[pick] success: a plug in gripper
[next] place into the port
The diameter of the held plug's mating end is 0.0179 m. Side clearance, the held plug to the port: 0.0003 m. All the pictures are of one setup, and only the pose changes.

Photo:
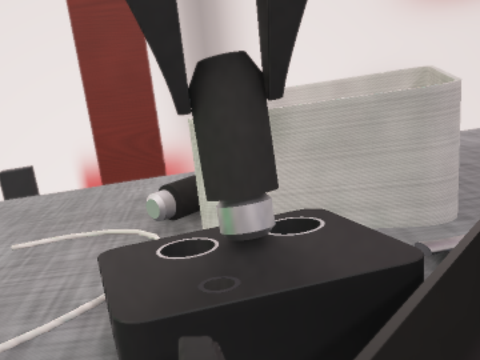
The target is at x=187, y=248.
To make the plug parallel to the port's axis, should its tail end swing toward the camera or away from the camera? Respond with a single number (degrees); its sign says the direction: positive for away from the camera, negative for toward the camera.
-7

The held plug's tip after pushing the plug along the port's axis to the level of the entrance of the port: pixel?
x=248, y=238

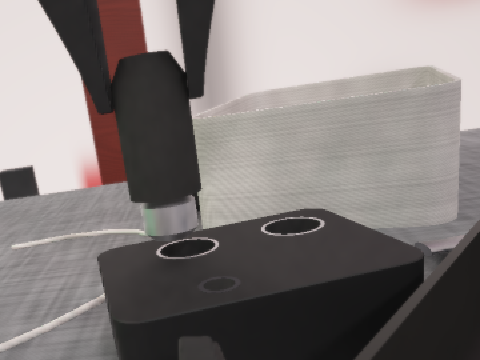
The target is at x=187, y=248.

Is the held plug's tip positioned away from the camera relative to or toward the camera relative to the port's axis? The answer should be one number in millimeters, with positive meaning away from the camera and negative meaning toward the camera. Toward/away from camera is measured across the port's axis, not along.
+0.1

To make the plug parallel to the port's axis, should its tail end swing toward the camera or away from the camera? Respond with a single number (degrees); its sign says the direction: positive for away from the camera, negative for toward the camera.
-2

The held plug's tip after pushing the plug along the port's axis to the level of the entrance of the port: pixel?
x=174, y=249

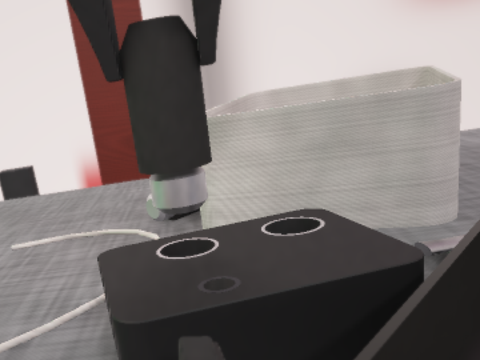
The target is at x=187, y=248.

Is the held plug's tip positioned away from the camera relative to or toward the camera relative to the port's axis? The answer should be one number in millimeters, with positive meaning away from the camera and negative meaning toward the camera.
0.0

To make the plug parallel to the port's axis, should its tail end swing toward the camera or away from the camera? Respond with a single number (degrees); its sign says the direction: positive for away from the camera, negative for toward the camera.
0

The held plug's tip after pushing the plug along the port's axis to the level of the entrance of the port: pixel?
x=187, y=248

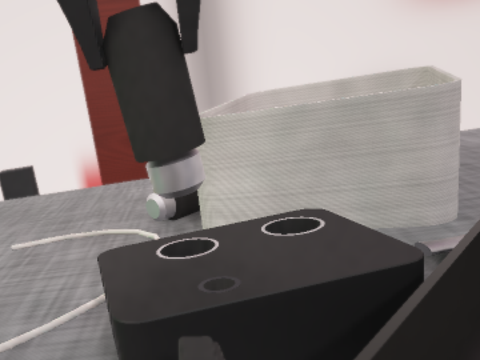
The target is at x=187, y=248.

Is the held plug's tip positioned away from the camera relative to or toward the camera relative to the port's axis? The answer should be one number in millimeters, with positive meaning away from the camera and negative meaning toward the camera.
+5.5

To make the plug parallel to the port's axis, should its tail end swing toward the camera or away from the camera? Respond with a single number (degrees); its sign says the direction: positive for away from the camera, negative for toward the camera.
+3

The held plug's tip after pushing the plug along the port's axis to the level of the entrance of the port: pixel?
x=188, y=242

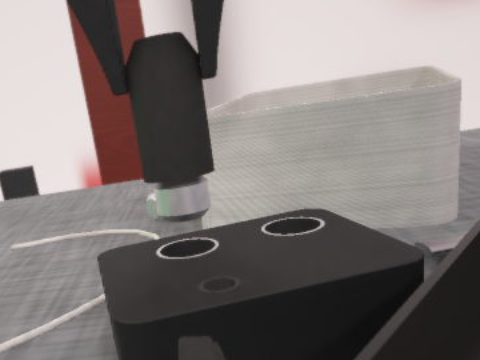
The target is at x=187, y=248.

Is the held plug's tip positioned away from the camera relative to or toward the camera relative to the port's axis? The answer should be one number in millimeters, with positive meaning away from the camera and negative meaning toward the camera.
+4.3

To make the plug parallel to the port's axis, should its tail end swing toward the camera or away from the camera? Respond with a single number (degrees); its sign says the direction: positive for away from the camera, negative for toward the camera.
-3

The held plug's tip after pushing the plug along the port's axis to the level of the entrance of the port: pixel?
x=189, y=243
